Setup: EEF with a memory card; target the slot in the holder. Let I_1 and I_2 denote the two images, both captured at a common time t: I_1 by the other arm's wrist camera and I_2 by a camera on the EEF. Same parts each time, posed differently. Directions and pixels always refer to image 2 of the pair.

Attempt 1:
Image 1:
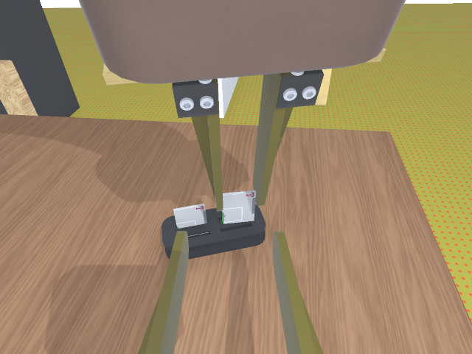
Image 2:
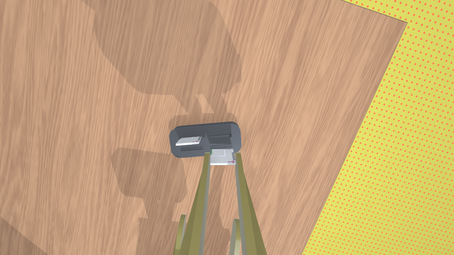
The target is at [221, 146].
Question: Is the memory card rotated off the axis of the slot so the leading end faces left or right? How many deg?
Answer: 1.5 deg left
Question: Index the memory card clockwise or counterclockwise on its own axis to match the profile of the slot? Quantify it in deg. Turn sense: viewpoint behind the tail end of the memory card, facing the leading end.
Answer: 5.0 deg counterclockwise
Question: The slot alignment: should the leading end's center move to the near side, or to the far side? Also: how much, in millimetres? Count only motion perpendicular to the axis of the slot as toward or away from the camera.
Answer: 1.6 mm to the near side
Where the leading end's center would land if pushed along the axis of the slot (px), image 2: [222, 147]
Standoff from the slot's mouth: 7.9 mm

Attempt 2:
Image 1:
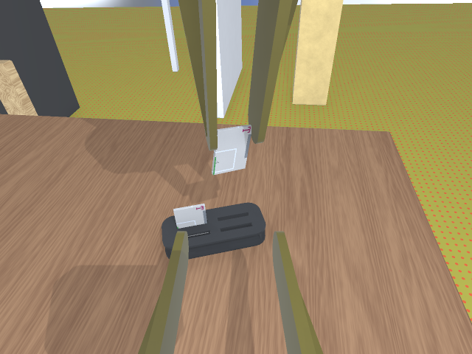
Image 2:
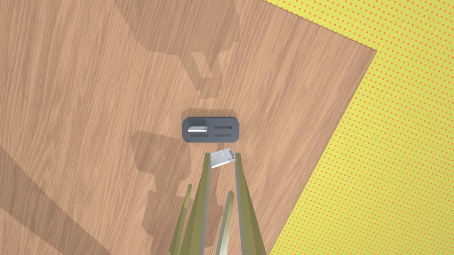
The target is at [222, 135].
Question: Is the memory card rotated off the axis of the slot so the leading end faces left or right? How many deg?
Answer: 9.5 deg left
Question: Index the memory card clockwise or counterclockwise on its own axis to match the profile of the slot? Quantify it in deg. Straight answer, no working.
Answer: 15.9 deg clockwise
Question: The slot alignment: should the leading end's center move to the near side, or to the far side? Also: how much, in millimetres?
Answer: 2.8 mm to the near side
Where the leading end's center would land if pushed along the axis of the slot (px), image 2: [219, 137]
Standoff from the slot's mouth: 58.6 mm

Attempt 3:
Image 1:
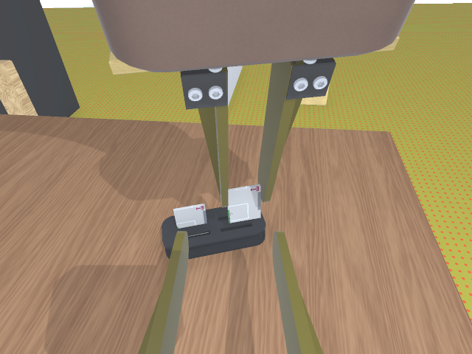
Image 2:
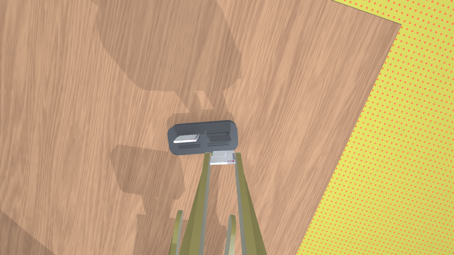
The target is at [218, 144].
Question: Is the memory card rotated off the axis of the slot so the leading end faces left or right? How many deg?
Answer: 1.1 deg right
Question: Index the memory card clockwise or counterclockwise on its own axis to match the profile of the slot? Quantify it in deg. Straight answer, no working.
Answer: 1.8 deg counterclockwise
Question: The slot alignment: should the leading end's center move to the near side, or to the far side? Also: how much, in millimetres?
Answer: 4.5 mm to the near side
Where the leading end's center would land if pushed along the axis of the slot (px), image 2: [223, 147]
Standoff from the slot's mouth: 12.3 mm

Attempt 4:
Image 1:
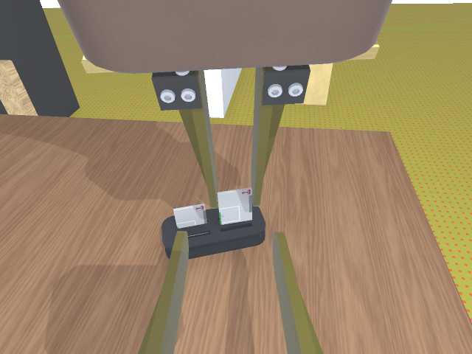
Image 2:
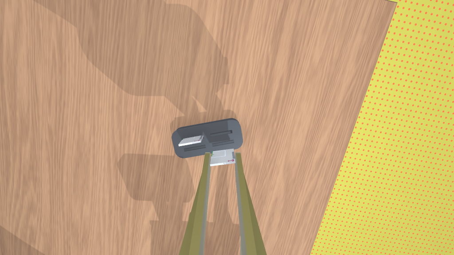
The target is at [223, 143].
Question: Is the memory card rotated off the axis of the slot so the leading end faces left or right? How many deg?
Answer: 0.4 deg right
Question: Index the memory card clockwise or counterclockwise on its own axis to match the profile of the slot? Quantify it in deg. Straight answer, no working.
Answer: 2.5 deg counterclockwise
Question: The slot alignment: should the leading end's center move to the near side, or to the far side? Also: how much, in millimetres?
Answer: 5.1 mm to the near side
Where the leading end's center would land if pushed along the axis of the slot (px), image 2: [222, 147]
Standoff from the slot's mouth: 11.9 mm

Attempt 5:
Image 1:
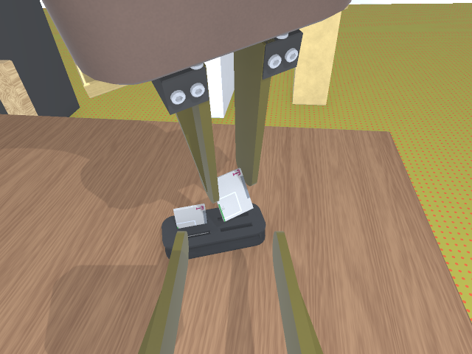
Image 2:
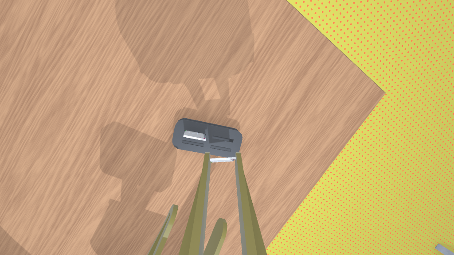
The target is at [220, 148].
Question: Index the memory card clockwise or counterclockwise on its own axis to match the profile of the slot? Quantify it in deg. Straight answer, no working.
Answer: 14.2 deg clockwise
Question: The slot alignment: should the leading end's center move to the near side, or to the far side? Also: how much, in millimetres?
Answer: 6.5 mm to the near side
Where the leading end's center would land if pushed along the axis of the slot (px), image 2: [219, 154]
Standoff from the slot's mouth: 21.2 mm
